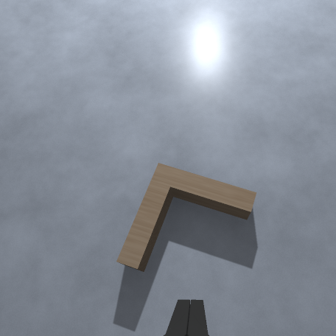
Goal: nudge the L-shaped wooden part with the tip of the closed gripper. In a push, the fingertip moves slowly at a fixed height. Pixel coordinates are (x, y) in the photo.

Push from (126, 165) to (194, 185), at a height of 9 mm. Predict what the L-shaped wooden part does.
It slides, and turns clockwise by about 30° (seen from above).
